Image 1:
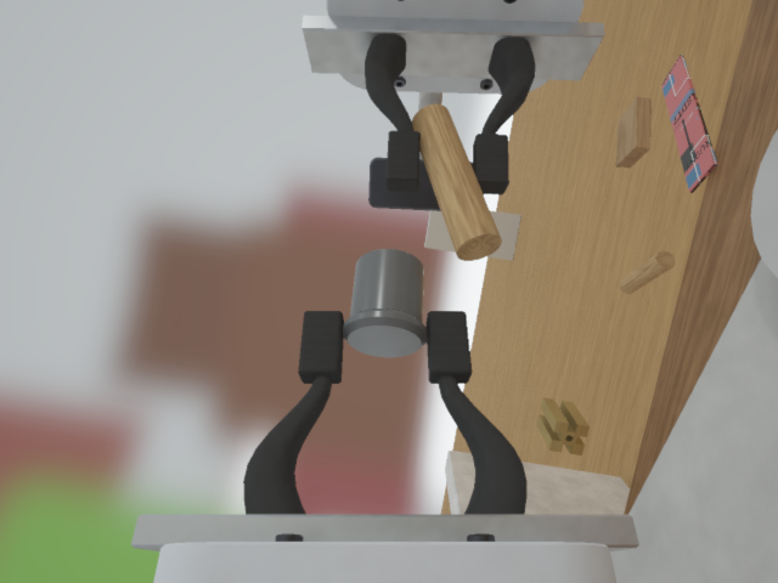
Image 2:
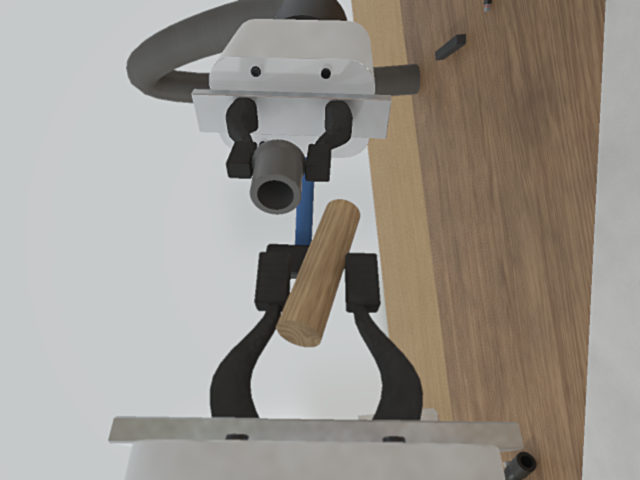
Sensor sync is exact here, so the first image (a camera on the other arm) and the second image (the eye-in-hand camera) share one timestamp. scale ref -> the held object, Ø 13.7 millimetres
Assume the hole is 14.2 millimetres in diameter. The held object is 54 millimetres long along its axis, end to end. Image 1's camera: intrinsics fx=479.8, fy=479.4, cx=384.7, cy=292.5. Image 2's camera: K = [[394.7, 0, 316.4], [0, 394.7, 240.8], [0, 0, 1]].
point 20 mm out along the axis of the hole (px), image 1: [393, 215]
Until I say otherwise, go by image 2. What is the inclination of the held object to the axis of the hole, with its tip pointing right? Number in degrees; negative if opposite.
16
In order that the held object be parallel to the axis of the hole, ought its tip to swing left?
yes
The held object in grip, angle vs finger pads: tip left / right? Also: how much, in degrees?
right, 16 degrees
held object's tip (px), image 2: [342, 213]
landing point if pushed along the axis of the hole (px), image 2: [341, 202]
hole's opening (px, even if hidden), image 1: [389, 268]
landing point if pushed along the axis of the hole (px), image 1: [479, 266]
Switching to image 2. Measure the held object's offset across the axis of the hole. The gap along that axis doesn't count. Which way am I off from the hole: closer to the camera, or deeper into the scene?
Deeper into the scene.
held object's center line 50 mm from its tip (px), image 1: [433, 128]
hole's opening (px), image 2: [275, 195]
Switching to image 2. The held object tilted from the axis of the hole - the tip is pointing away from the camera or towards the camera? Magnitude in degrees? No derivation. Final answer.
towards, 3 degrees
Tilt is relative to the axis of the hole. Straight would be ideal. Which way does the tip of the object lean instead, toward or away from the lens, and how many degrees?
Toward the lens, 3°
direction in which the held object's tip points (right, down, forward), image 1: [0.22, 0.86, -0.46]
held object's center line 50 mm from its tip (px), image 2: [302, 323]
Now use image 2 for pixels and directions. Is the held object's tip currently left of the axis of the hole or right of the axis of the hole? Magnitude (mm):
right, 25.7 mm
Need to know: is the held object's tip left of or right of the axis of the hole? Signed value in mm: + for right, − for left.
25.7
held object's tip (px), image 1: [479, 248]
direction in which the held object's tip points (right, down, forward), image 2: [0.28, -0.70, 0.66]
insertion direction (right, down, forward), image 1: [-0.07, 0.85, -0.52]
